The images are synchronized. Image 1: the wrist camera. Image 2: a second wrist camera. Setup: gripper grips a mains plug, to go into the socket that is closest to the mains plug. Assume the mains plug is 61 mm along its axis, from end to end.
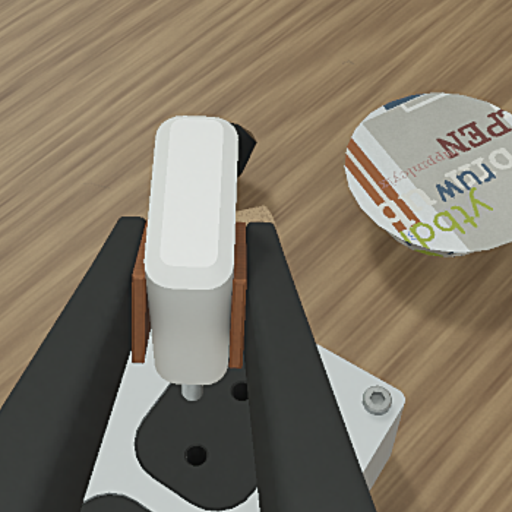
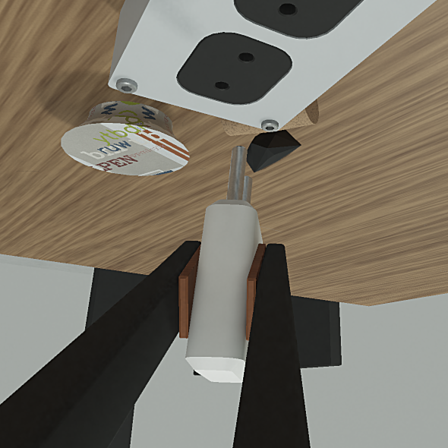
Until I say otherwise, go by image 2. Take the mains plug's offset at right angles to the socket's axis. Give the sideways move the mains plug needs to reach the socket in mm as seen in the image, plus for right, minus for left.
-4.3 mm
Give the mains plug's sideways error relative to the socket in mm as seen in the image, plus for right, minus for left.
+4.3 mm
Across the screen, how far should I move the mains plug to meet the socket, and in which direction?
4.3 mm to the left
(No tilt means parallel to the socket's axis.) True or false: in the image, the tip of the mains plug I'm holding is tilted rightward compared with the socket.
True
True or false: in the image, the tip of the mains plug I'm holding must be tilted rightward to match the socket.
False
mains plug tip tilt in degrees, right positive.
3
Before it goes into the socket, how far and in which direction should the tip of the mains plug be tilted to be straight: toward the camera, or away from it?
4° toward the camera
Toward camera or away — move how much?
1.3 mm toward the camera.
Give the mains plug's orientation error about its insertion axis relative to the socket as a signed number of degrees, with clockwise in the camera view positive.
-32°
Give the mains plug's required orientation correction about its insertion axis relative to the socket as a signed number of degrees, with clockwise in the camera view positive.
32°
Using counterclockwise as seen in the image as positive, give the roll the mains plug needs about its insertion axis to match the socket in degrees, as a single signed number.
-32
